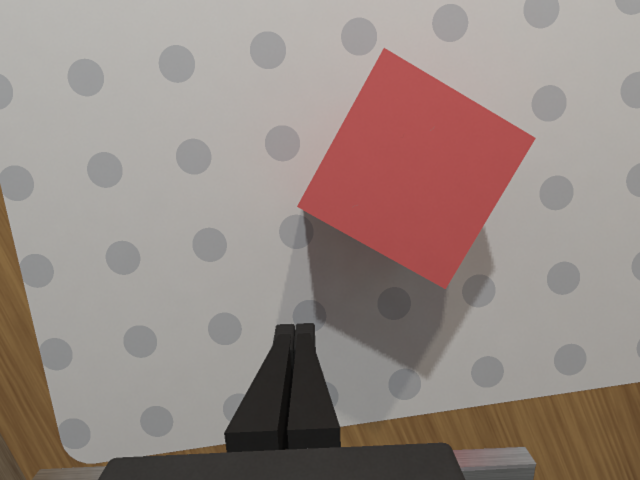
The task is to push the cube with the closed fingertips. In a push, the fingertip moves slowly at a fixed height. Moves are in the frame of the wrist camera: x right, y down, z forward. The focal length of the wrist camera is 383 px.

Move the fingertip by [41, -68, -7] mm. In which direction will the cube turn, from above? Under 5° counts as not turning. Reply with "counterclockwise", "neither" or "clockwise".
neither

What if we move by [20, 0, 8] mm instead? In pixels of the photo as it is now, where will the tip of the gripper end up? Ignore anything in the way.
[342, 337]

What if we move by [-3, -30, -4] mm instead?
[287, 271]

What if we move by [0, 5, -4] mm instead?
[295, 355]

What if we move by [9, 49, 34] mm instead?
[318, 419]

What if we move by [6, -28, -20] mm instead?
[309, 280]
